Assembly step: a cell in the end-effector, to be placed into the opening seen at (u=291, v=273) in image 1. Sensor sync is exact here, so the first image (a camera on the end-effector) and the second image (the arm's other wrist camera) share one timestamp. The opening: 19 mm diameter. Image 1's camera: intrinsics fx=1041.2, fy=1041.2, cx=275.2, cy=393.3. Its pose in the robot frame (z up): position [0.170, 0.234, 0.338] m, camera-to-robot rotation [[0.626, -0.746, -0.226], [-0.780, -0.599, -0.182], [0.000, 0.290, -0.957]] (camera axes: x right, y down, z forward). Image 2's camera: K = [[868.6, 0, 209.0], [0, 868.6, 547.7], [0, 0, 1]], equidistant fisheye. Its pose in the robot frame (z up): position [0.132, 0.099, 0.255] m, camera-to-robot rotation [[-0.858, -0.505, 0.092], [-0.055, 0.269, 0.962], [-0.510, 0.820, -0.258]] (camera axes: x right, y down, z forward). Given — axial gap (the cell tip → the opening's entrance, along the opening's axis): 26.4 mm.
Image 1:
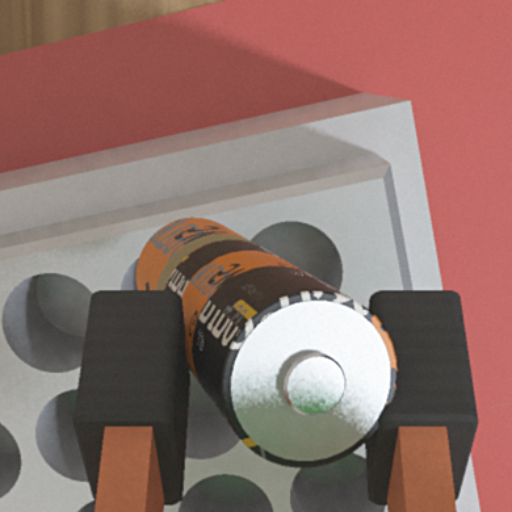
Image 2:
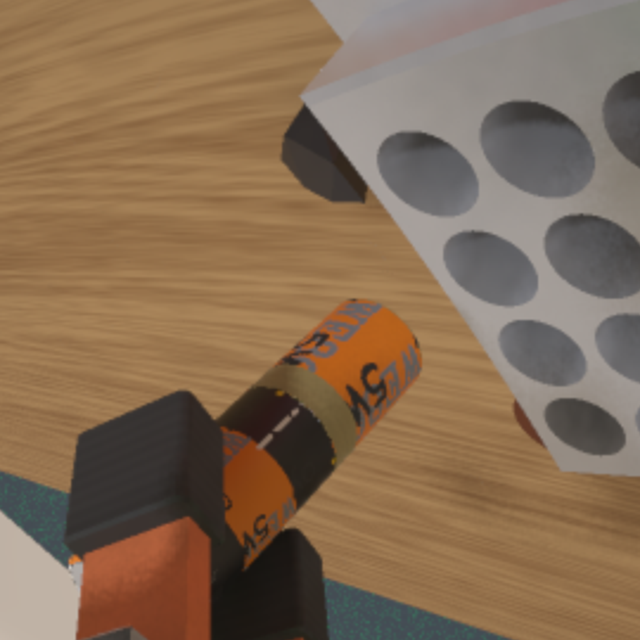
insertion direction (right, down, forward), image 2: [0.51, -0.82, 0.26]
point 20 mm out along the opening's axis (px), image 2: [379, 250]
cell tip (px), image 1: [193, 275]
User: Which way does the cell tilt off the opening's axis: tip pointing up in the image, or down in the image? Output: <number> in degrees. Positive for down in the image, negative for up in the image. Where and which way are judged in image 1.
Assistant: 1
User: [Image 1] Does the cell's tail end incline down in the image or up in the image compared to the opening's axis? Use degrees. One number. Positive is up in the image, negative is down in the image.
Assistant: 1
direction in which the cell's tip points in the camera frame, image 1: [-0.25, -0.27, 0.93]
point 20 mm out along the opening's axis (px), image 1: [292, 295]
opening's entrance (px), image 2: [427, 175]
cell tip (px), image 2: [376, 343]
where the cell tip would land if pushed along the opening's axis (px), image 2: [436, 242]
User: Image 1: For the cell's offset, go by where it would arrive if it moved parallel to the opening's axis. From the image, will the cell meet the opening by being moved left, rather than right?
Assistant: No
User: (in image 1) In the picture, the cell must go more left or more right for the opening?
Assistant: More right
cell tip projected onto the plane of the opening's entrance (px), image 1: [204, 249]
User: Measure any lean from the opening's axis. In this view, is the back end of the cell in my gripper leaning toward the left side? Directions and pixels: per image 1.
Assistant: No
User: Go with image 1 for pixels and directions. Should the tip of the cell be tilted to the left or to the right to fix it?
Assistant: The tip should be tilted to the right.
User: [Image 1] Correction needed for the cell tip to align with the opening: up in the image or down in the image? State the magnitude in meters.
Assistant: down, 0.0044 m
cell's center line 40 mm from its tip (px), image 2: [231, 490]
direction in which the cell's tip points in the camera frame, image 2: [0.63, -0.66, 0.42]
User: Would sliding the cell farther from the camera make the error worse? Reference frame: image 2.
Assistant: Yes
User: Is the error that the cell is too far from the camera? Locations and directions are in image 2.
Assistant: Yes
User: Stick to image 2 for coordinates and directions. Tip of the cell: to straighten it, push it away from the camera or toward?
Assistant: Toward
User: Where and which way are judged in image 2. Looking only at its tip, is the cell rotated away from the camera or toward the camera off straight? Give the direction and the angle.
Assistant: Away from the camera, 10°
